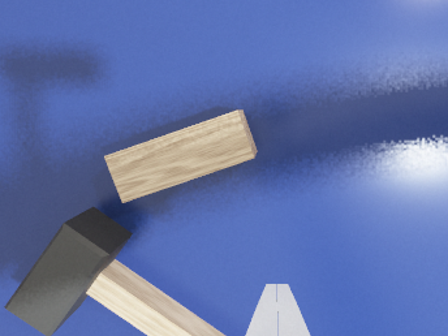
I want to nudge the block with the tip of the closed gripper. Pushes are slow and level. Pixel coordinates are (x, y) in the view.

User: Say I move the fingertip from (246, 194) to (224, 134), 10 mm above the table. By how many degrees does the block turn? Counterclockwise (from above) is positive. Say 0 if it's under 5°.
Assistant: 25
